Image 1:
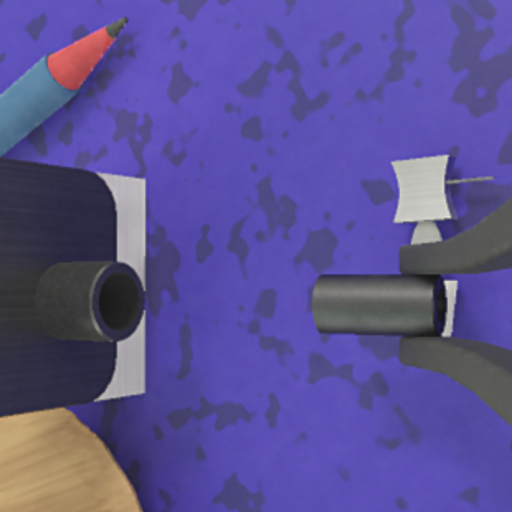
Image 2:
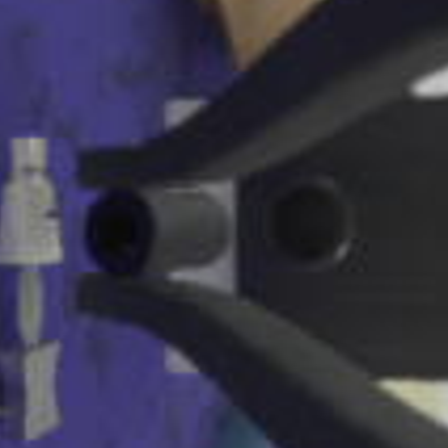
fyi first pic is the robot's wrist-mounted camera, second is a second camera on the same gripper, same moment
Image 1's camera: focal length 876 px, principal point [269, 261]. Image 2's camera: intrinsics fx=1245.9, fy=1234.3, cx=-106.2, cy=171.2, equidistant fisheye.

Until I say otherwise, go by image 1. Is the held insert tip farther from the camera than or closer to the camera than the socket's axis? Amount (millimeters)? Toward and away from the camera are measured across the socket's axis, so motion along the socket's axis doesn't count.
6.0 mm farther
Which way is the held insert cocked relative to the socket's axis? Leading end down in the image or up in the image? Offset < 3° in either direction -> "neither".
neither
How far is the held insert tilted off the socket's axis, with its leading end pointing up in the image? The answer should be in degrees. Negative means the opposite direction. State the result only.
0
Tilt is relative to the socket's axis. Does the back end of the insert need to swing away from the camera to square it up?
No
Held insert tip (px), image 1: [322, 304]
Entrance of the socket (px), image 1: [119, 301]
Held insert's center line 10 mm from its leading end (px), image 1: [382, 304]
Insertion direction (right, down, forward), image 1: [-0.83, 0.01, 0.55]
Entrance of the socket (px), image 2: [304, 223]
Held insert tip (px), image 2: [195, 229]
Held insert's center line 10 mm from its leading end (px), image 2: [157, 231]
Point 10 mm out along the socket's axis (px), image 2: [291, 225]
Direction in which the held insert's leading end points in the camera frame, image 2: [0.64, 0.02, 0.77]
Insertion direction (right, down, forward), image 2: [0.50, 0.02, 0.87]
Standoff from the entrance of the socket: 39.2 mm
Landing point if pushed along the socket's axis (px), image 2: [266, 223]
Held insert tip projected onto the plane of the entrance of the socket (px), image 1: [141, 301]
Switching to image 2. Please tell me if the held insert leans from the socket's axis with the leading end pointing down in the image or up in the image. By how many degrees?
0°
